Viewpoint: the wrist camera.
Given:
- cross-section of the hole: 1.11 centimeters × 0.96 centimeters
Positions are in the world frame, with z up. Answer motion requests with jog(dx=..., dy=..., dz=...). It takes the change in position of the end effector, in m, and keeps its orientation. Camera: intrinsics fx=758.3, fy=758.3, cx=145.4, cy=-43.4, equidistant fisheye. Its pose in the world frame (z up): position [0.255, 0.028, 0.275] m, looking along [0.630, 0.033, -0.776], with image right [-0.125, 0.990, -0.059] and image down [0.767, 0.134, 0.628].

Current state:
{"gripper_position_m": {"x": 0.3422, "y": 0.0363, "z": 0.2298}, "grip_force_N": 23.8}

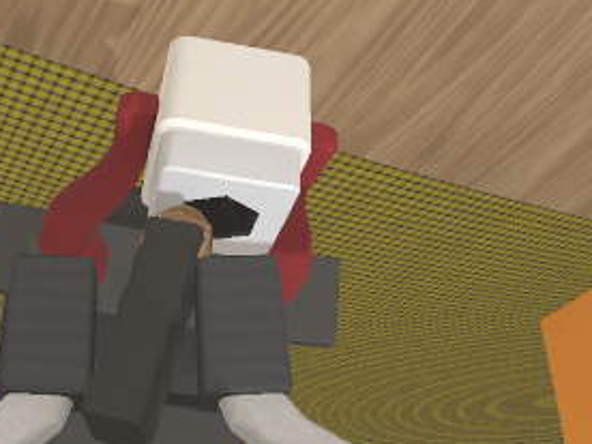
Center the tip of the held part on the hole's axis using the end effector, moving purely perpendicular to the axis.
jog(dx=0.0009, dy=0.0044, dz=0.0004)
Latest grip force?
23.8 N
